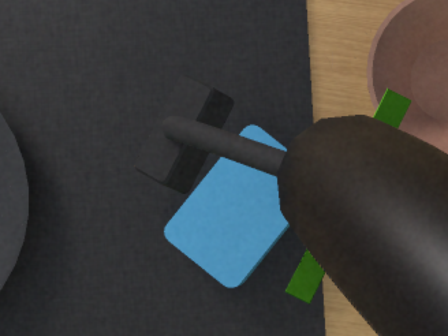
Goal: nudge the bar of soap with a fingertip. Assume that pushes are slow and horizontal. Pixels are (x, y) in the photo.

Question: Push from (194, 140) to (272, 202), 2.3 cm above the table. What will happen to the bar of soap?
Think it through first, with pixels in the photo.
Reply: In the photo, it goes mostly right.
The center of mass is at (243, 206).
The push's line passes above the center of mass.
Pushing right, above the center of mass, turns it clockwise.
Answer: It slides, and turns clockwise by about 30° (seen from above).
